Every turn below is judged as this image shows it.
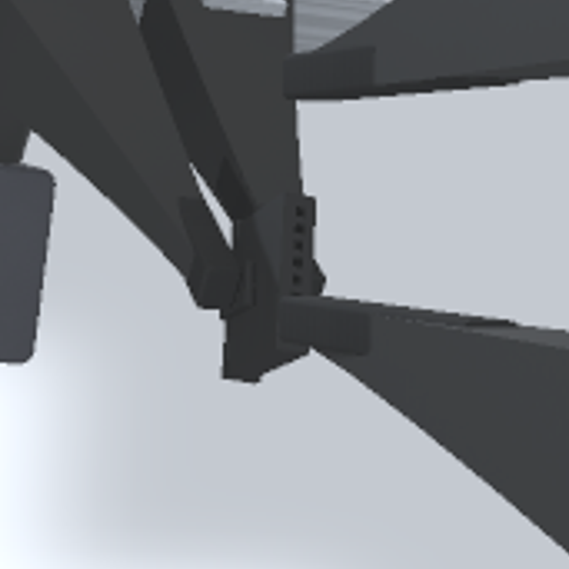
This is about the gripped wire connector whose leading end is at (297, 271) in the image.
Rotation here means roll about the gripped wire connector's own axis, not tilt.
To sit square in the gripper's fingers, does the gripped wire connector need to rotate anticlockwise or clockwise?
anticlockwise
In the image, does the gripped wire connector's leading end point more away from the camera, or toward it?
toward
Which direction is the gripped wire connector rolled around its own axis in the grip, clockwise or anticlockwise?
clockwise
